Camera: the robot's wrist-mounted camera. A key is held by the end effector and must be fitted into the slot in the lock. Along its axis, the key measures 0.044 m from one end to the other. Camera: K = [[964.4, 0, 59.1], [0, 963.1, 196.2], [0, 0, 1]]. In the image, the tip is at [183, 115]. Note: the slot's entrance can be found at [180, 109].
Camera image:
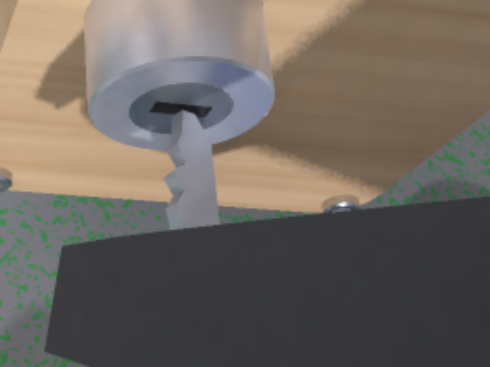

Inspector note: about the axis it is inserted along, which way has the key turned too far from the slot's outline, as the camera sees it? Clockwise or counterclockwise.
clockwise

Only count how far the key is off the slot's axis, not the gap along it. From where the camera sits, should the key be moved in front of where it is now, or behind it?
behind

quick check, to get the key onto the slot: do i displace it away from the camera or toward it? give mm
away from the camera, 1.1 mm

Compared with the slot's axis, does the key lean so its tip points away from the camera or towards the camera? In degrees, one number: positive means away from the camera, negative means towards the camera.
0
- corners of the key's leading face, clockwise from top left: [171, 116], [182, 110], [194, 114], [183, 120]
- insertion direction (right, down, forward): [-0.03, -0.91, 0.41]
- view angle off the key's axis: 61°
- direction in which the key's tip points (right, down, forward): [-0.03, -0.91, 0.41]
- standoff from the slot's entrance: 1.4 mm
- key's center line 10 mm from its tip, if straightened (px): [190, 192]
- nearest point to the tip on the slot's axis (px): [181, 120]
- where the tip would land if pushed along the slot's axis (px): [182, 104]
